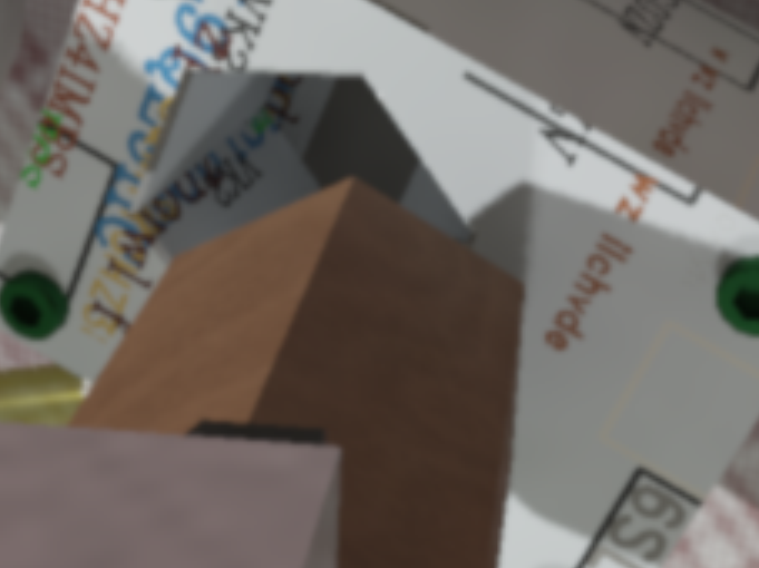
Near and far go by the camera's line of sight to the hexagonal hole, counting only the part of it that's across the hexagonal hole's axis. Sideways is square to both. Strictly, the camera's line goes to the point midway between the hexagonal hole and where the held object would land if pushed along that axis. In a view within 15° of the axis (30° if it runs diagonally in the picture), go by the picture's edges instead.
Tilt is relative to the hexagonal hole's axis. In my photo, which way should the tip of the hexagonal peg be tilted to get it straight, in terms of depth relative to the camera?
Toward the camera
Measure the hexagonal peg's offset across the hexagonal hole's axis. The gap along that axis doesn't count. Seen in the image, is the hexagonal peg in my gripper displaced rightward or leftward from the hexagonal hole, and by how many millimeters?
Rightward, 10.4 mm
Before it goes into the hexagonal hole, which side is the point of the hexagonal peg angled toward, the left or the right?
It's angled toward the left.
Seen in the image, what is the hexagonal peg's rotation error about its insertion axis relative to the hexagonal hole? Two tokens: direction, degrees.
anticlockwise 21
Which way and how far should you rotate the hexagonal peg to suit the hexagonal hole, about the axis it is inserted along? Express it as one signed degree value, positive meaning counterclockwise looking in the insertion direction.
-21°
